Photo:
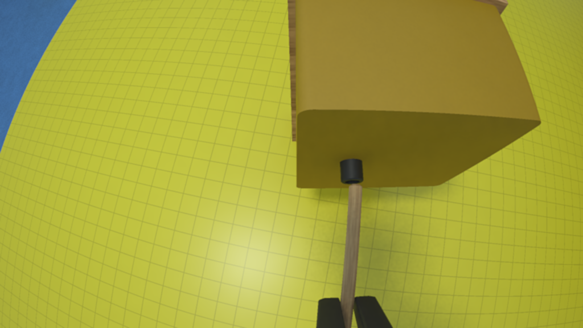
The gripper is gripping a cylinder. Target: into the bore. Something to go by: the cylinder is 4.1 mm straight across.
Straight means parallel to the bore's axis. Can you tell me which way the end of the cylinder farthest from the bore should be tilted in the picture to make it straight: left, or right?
Right

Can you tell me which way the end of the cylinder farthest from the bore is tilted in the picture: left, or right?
Left

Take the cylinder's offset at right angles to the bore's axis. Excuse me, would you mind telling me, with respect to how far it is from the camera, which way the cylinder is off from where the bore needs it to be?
Too near the camera

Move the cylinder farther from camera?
Yes

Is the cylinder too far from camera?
No

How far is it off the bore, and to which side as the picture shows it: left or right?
1 mm to the right
